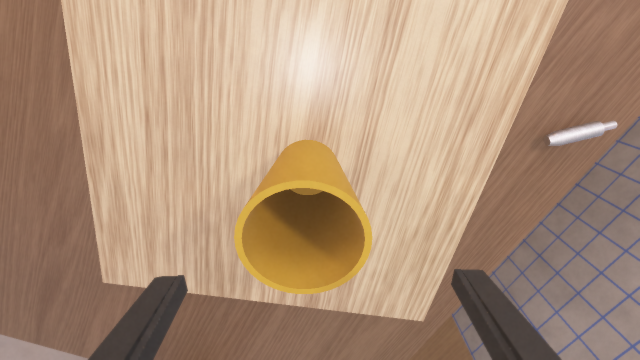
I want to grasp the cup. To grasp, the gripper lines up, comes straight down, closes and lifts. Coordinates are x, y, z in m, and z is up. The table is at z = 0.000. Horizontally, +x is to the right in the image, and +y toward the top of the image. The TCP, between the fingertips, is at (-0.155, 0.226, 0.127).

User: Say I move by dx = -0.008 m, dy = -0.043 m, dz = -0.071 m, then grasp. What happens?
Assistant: It slips out as the fingers close.

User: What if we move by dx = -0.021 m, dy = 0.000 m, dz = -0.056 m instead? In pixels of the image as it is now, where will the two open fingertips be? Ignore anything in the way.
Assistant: (185, 202) and (364, 198)

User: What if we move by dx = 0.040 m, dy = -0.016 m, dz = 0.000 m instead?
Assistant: (306, 315) and (553, 309)

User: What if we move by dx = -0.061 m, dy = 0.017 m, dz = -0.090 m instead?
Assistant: (134, 148) and (290, 145)

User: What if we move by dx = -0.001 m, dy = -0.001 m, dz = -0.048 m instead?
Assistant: (222, 211) and (409, 207)
